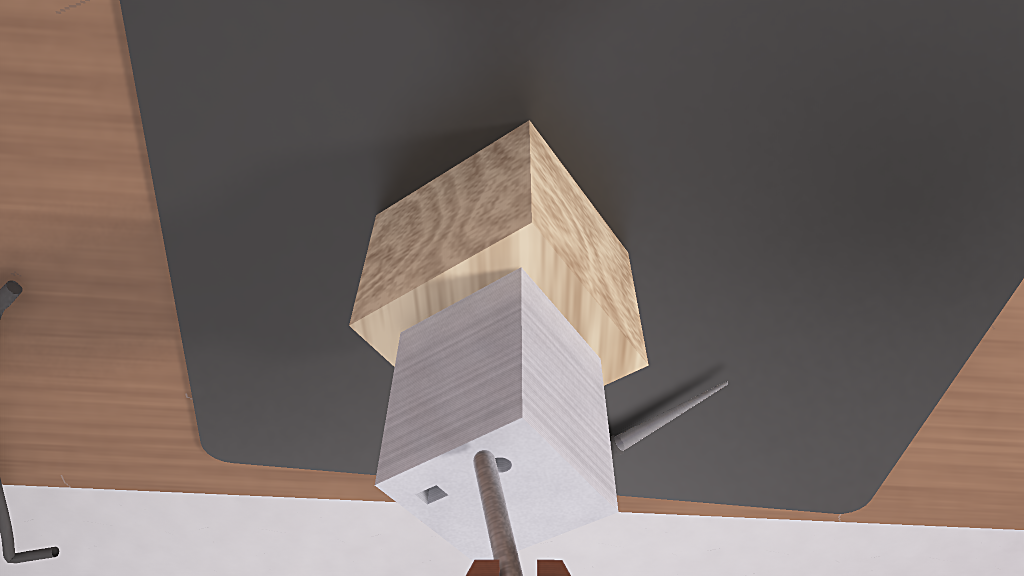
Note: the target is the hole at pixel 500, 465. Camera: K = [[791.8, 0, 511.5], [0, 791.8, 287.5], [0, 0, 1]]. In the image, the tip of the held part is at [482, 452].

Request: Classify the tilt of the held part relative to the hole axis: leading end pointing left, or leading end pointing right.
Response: left
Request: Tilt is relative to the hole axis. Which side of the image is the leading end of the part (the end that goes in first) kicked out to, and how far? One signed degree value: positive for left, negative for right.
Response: 12.4°
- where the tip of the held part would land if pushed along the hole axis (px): [482, 443]
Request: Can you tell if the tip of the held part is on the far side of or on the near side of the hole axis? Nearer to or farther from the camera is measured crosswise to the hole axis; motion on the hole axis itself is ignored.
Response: near side
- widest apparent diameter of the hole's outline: 24 px
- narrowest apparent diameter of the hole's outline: 15 px
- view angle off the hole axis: 51.8°
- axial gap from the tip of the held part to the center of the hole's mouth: 2 mm
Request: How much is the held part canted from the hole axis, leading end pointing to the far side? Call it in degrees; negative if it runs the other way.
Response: -2.3
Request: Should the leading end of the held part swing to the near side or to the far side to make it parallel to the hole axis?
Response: far side
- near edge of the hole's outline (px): [500, 457]
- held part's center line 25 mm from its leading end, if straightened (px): [477, 559]
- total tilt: 12.6°
